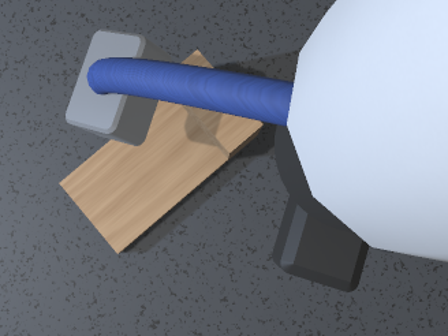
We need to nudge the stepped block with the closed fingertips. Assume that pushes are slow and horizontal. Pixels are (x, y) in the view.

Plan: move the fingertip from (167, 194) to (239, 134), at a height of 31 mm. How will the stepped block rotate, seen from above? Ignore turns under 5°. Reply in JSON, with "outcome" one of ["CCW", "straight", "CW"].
{"outcome": "CCW"}
